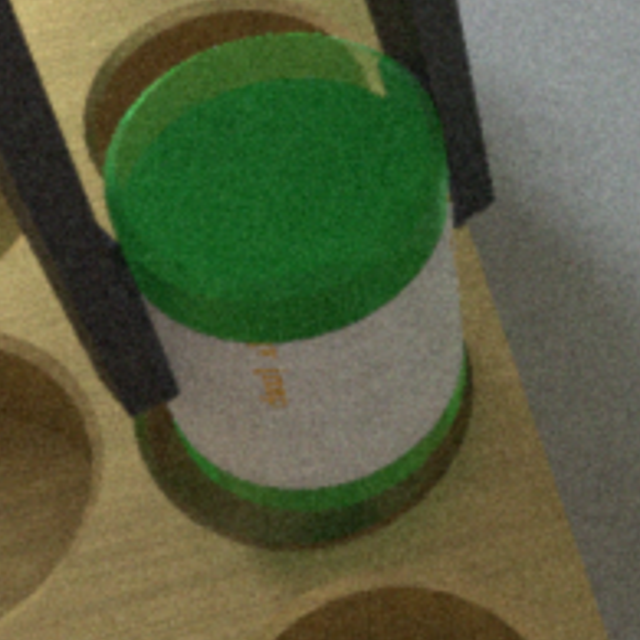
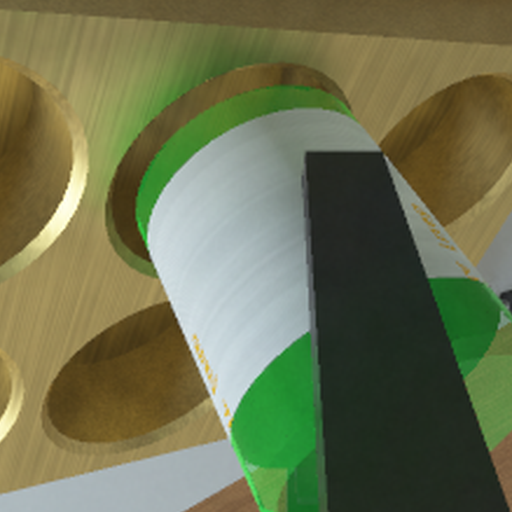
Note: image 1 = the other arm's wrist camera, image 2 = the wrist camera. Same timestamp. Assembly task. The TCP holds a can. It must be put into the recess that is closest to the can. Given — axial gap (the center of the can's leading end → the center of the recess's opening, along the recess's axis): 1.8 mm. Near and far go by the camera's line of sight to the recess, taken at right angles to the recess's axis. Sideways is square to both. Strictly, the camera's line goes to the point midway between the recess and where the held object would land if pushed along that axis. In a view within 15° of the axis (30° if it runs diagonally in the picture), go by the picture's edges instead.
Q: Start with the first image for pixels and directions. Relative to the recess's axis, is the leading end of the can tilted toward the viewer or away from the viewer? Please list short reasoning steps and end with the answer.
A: Leading end at (320, 381)
50 mm back along its center line: (281, 192)
If it were straight, that would be at (303, 204)
The difference has a component of 15.0 px away from the viewer
At about 5.89 px/mm, that's 15.0 / 5.89 = 2.5 mm
Its rear end leans asin(2.5 / 50) = 3° that way, so its leading end points toward the viewer
Answer: toward

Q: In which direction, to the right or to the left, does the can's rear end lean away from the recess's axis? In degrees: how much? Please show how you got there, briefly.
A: Leading end at (320, 381)
50 mm back along its center line: (281, 192)
If it were straight, that would be at (303, 204)
The difference has a component of 21.1 px to the left
At about 7.24 px/mm, that's 21.1 / 7.24 = 2.9 mm
Its rear end leans asin(2.9 / 50) = 3° that way, so its leading end points to the right
Answer: 3° left

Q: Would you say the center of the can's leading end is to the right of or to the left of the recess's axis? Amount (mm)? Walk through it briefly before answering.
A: Leading end at (320, 381), recess at (304, 387)
Gap along the axis ≈ 1.8 mm
Pushed straight in, it lands at (320, 387)
Its miss has a component of 16.5 px to the right
Scale that way ≈ 6.27 px/mm
Offset = 16.5 / 6.27 = 2.6 mm
Answer: 2.6 mm right

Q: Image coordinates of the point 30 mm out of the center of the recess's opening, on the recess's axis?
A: (293, 287)

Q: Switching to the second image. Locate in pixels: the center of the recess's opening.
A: (235, 180)

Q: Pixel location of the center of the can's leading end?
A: (247, 175)

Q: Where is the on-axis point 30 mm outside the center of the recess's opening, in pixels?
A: (314, 289)

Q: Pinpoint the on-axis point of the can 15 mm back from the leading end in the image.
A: (279, 230)

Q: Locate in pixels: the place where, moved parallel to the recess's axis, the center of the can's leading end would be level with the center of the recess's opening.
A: (243, 170)

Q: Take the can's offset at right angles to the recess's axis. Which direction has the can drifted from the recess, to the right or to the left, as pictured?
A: It has drifted to the right.

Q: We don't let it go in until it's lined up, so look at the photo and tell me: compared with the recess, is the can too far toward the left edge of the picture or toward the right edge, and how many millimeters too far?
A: Toward the right edge, 2.3 mm
